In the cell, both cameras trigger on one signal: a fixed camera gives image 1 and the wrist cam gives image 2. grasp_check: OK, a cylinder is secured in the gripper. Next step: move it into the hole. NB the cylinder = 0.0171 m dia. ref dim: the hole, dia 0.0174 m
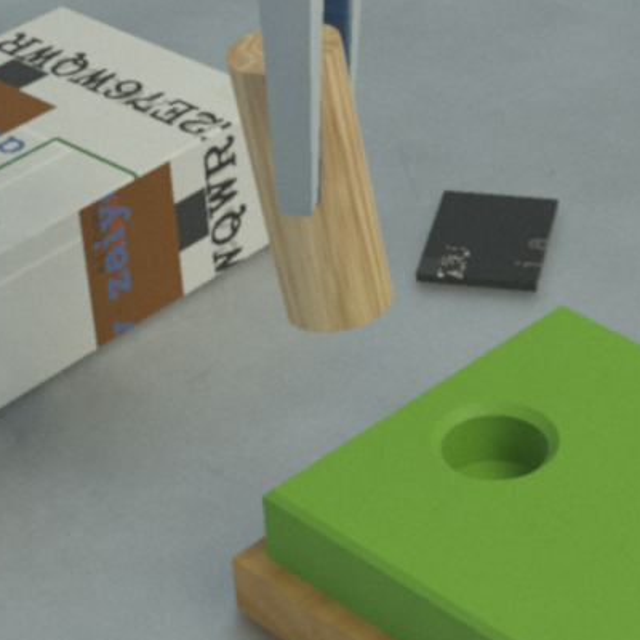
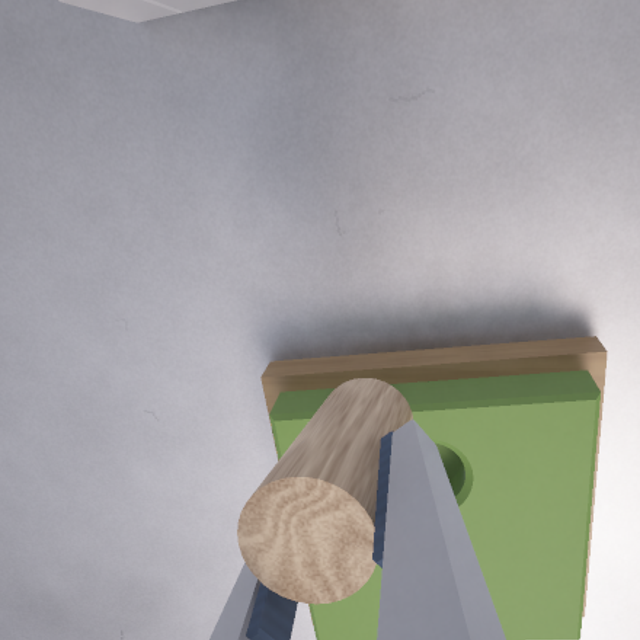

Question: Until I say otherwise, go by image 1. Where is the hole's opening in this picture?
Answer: (494, 439)
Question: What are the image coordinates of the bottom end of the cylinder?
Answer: (339, 303)
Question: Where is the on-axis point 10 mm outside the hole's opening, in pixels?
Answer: (494, 389)
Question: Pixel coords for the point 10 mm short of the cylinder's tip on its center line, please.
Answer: (327, 248)
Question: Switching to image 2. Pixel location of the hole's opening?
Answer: (427, 479)
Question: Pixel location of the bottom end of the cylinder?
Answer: (367, 423)
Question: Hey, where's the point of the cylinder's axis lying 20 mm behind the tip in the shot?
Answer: (346, 465)
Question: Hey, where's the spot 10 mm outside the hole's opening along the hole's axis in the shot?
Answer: (427, 503)
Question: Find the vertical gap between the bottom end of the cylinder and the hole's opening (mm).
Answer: 19.9
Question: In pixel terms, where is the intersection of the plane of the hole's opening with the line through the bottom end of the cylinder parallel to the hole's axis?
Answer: (374, 382)
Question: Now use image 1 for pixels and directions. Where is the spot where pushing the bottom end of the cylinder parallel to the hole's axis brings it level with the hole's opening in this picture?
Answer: (344, 404)
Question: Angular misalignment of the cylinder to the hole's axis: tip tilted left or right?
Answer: Right
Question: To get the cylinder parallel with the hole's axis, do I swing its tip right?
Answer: No
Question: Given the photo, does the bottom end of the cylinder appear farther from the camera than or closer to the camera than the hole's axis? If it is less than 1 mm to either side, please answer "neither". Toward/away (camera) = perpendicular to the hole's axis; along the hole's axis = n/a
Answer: Farther
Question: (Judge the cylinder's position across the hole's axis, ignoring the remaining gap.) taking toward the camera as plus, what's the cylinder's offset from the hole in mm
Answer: -10.6 mm
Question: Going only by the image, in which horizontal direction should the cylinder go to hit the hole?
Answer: Rightward
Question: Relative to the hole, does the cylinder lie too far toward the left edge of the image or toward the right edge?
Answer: It lies too far toward the left edge.
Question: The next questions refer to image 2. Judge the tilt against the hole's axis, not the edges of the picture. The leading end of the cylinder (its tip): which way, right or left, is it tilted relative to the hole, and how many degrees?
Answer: Right, 5°
